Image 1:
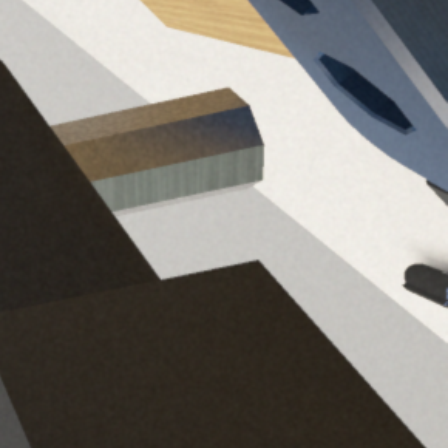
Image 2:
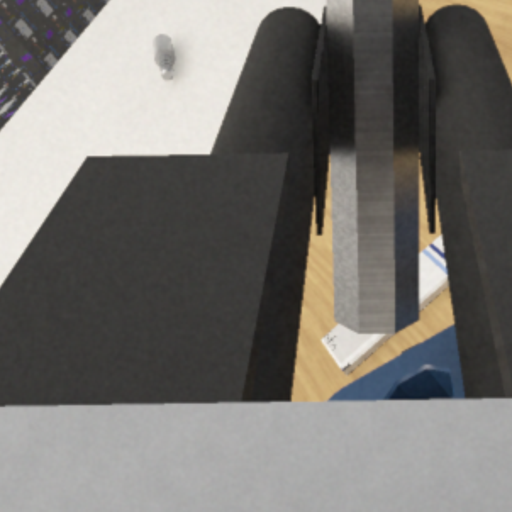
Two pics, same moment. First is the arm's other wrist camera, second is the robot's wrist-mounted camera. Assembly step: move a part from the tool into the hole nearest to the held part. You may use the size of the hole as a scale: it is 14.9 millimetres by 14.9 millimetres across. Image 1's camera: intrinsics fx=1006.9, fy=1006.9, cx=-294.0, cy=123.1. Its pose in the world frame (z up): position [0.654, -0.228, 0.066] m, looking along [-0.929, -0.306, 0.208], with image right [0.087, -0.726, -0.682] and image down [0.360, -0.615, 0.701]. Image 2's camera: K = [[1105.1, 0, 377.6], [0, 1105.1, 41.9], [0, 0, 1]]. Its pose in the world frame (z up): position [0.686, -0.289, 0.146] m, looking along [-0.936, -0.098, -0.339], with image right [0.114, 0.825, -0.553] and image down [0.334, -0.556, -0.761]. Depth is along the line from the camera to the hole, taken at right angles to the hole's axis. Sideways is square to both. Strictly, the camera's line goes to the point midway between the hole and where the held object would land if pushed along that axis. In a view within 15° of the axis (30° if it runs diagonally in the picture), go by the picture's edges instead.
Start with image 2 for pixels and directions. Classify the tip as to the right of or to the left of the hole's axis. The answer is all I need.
right
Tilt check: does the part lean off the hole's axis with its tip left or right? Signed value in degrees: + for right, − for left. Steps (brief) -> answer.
Tip at [376, 312]
50 mm back along its center line: [372, 36]
If it were straight, that would be at [203, 99]
The difference has a component of 170.2 px right
At about 6.19 px/mm, that's 170.2 / 6.19 = 27.5 mm
Its back end leans asin(27.5 / 50) = 33° that way, so its tip points left
Answer: -33
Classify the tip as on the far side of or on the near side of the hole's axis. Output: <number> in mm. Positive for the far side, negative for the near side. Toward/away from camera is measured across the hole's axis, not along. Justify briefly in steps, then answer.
Image 2: tip at [376, 312], hole at [414, 402]
Image 1: tip at [238, 138], hole at [362, 93]
Let g be the gap along the axis, d the offset away from image 2's camera, and s the offset to the right in image 2
s ≈ 5.0 mm
In image 2 it looks 15.6 mm out along the axis: 0.82 g + 0.58 d - 0.01 s = 15.6
In image 1 it looks 15.6 mm out along the axis: 0.98 g + 0.2 d - 0.09 s = 15.6
Solving: g = 15.3 mm, d = 5.4 mm
Answer: 5.4
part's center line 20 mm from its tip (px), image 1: [105, 166]
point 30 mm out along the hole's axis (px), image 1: [197, 235]
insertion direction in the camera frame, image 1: [0.68, -0.70, -0.21]
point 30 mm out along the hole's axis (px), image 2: [316, 284]
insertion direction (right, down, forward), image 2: [0.55, 0.76, 0.34]
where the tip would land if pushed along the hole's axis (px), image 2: [424, 370]
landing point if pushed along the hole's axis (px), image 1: [320, 65]
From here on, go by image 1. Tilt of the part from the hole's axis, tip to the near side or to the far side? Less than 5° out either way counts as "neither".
far side
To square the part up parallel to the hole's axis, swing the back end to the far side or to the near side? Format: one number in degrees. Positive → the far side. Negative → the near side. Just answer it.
20
